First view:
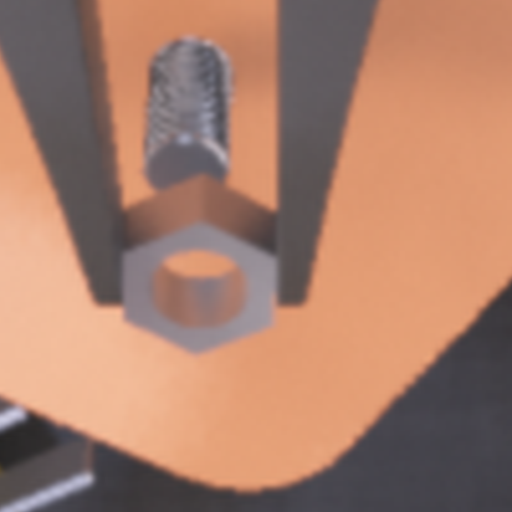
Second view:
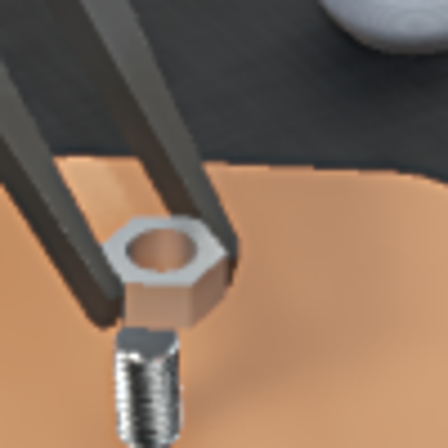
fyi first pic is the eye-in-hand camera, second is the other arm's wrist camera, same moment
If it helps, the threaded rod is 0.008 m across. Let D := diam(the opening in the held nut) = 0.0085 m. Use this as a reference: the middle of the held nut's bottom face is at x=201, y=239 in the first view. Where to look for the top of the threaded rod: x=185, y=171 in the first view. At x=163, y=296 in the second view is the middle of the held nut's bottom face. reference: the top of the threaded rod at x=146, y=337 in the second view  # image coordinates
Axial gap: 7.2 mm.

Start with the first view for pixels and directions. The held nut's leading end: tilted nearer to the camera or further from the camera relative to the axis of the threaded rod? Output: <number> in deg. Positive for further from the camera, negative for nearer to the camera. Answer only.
+2
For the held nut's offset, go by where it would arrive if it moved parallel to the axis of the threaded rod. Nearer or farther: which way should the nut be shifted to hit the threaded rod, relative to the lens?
Nearer
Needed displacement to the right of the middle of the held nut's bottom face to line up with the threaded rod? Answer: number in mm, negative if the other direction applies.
-2
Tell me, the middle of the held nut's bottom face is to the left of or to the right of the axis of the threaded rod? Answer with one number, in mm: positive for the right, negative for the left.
+2
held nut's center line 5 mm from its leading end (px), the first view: x=199, y=276
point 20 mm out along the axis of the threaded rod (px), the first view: x=178, y=326
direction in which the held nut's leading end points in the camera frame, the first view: [0.00, -0.65, 0.76]
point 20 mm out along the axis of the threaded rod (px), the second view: x=143, y=205
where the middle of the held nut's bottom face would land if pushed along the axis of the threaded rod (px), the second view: x=164, y=342
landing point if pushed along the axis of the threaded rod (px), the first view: x=203, y=187
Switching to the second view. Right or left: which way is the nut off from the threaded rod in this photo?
It's off to the right.
